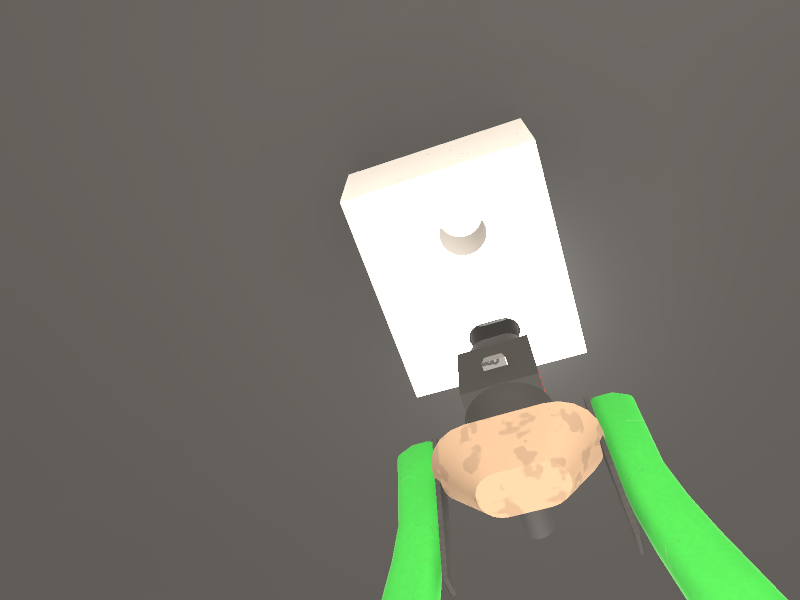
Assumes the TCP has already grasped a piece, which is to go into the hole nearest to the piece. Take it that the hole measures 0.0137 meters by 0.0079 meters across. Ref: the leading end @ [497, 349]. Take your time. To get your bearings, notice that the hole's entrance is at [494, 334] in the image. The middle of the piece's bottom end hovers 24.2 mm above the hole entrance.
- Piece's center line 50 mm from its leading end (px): [520, 472]
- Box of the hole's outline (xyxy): [471, 319, 518, 348]
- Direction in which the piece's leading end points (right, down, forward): [0.06, -0.35, 0.93]
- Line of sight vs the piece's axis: 25.4 degrees
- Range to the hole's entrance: 18.9 cm
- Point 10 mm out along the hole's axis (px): [498, 352]
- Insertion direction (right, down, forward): [0.02, -0.46, 0.89]
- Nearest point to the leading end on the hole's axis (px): [504, 382]
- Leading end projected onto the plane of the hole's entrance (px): [487, 304]
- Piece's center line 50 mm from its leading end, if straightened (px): [528, 497]
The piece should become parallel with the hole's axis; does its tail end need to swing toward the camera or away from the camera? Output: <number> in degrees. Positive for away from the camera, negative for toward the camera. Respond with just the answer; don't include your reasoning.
+6.7
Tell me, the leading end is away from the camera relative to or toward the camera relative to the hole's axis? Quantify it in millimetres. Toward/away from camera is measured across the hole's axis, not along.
Toward, 10 mm
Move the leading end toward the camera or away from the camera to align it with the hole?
Away
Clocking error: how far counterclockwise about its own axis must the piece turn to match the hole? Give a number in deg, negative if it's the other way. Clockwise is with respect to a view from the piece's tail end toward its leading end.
-0.9
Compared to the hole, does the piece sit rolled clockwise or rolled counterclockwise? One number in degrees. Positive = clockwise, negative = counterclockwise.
-0.9
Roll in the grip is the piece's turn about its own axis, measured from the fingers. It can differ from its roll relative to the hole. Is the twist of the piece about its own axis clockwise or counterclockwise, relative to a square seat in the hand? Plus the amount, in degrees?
0.0 degrees
